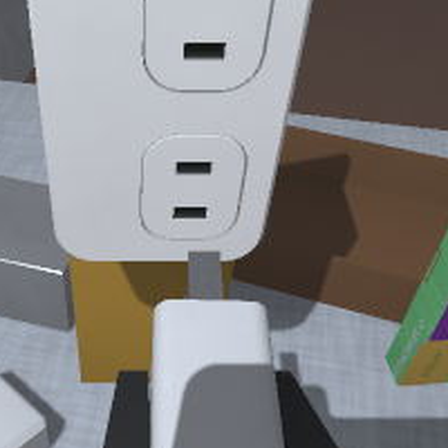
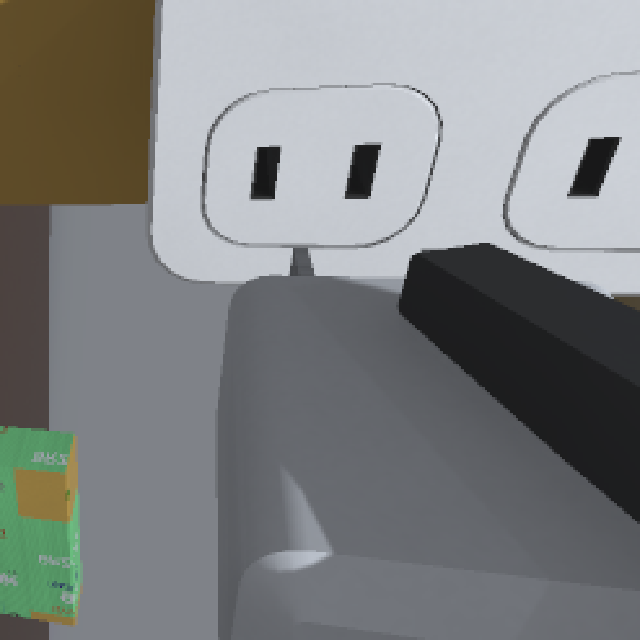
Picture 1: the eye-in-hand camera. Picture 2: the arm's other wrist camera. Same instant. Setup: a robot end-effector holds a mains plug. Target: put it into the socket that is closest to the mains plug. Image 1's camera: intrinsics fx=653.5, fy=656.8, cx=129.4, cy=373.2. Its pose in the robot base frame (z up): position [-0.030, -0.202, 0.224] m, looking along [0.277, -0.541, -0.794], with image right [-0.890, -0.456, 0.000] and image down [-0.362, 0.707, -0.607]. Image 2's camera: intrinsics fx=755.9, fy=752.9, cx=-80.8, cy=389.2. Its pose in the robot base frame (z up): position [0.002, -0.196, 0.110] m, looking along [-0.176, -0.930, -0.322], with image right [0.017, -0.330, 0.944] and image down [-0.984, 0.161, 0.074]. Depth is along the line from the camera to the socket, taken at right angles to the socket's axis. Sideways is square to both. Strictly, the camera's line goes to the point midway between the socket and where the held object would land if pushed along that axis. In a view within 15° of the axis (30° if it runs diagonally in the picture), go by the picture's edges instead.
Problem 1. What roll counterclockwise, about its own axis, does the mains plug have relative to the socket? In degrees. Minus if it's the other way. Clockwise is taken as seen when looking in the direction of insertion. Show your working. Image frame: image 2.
Across its leading end, its midline runs from (289, 271) to (429, 273)
Matched to the socket, that would run from (289, 271) to (429, 273)
So it's rolled about 0°
Answer: 0
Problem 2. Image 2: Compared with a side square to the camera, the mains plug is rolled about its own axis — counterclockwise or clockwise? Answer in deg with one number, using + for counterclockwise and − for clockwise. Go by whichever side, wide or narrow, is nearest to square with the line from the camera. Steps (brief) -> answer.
Across its leading end, its midline runs from (289, 271) to (429, 273)
Square to the camera, that would run from (291, 293) to (429, 249)
So it's rolled about 24° clockwise
Answer: -24
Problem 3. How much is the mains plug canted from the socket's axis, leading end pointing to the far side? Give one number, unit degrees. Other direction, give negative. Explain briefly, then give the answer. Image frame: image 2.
Leading end at (357, 272)
50 mm back along its center line: (475, 618)
If it were straight, that would be at (458, 635)
The difference has a component of 15.8 px to the near side
At about 10.2 px/mm, that's 15.8 / 10.2 = 1.5 mm
Its back end leans asin(1.5 / 50) = 2° that way, so its leading end points to the far side
Answer: 2
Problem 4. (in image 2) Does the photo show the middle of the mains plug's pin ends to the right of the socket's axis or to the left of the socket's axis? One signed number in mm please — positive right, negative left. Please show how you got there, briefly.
Leading end at (357, 272), socket at (312, 172)
Gap along the axis ≈ 30.6 mm
Pushed straight in, it lands at (329, 172)
Its miss has a component of 16.5 px right
Scale that way ≈ 7.99 px/mm
Offset = 16.5 / 7.99 = 2.1 mm
Answer: 2.1
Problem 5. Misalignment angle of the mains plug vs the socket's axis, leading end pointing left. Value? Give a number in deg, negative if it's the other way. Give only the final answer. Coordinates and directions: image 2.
1
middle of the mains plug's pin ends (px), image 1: (200, 276)
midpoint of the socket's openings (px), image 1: (191, 191)
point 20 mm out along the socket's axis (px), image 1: (197, 249)
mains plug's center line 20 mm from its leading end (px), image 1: (204, 351)
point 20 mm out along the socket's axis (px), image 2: (326, 232)
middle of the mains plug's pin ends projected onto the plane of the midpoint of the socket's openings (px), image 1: (192, 183)
